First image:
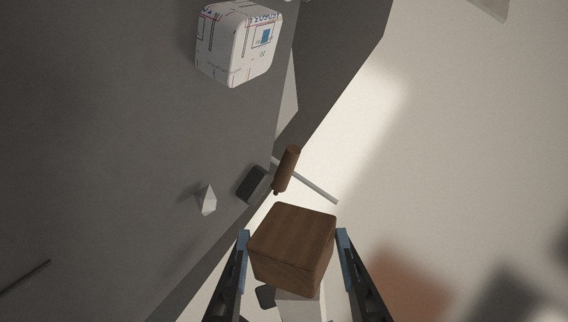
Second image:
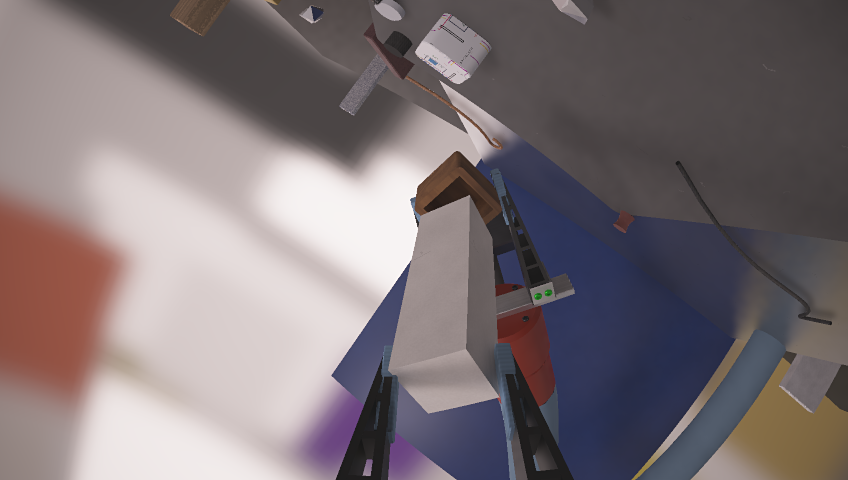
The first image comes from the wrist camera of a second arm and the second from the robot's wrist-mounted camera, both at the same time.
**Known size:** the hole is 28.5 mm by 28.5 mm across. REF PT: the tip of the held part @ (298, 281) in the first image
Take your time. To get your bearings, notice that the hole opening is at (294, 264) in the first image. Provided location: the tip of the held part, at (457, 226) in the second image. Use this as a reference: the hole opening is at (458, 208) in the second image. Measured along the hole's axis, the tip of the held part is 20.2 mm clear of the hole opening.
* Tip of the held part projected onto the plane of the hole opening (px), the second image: (455, 210)
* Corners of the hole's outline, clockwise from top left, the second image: (423, 208), (459, 175), (493, 209), (457, 239)
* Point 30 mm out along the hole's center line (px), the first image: (296, 288)
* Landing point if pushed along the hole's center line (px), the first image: (298, 265)

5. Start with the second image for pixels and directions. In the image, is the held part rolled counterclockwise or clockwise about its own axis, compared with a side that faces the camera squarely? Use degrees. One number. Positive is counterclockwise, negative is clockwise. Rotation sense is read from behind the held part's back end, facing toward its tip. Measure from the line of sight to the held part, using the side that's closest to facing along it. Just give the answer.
29

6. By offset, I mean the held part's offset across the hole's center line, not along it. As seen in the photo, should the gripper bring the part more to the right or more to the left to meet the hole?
It should bring it more to the right.

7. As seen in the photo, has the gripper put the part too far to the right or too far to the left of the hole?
It has put it too far to the left.

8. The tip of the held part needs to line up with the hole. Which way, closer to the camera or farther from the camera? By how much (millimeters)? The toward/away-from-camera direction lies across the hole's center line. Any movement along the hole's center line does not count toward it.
1 mm closer

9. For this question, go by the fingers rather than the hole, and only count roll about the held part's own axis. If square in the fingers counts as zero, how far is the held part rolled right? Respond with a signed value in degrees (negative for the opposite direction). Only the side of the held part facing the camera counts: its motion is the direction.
-27

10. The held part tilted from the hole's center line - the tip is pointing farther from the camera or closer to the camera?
Closer

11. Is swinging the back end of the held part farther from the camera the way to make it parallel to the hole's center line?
No
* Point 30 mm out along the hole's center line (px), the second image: (460, 233)

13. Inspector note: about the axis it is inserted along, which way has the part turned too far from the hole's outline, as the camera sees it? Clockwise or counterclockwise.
clockwise
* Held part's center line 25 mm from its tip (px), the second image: (455, 254)
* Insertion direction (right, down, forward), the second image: [0.03, -0.49, 0.87]
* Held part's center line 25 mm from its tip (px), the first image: (302, 299)
